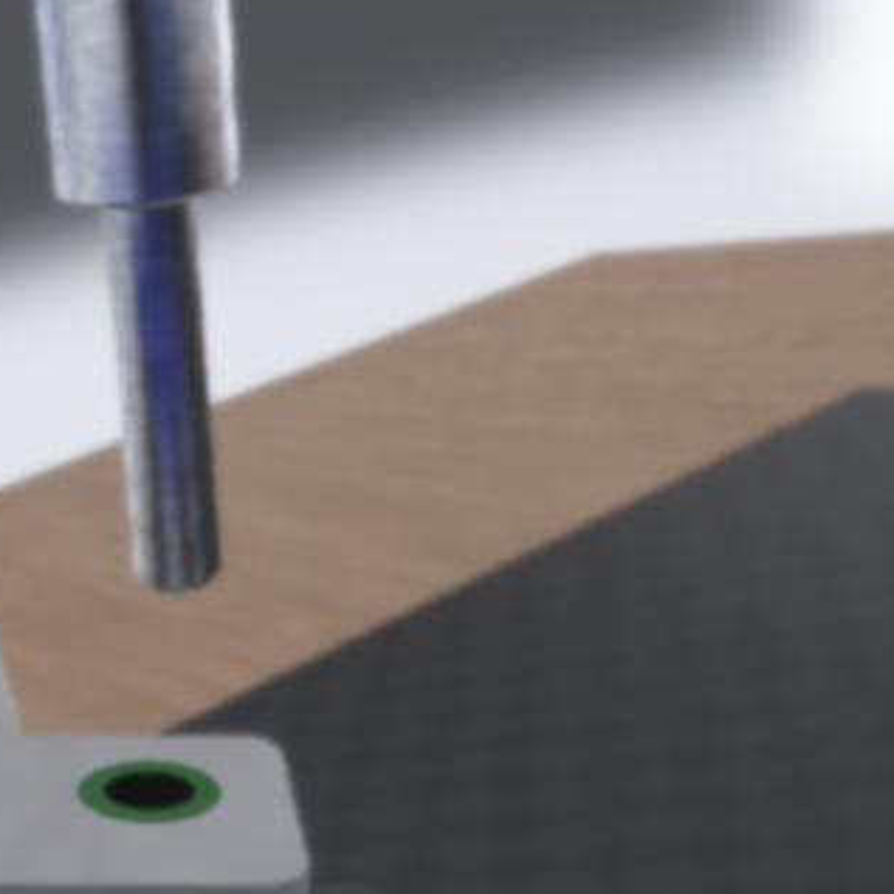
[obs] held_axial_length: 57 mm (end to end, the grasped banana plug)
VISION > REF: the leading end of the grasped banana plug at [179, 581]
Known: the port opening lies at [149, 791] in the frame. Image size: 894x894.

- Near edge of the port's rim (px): [148, 811]
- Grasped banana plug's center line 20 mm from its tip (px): [142, 135]
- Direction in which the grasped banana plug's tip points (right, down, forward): [0.09, 0.91, 0.41]
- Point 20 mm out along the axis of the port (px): [152, 397]
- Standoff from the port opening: 12 mm
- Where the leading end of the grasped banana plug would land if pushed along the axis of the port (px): [176, 811]
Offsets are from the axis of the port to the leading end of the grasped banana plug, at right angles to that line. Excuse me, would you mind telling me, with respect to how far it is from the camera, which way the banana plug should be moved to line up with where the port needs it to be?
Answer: Farther from the camera
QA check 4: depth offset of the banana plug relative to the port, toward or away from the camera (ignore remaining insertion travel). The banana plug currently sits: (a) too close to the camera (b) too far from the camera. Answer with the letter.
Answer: a
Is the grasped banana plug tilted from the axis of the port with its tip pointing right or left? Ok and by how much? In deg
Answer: Right, 5 degrees
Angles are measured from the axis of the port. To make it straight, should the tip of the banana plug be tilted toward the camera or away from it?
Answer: The tip should be tilted 7° toward the camera.
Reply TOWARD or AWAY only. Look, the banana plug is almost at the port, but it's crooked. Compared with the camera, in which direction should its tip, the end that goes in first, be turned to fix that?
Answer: TOWARD
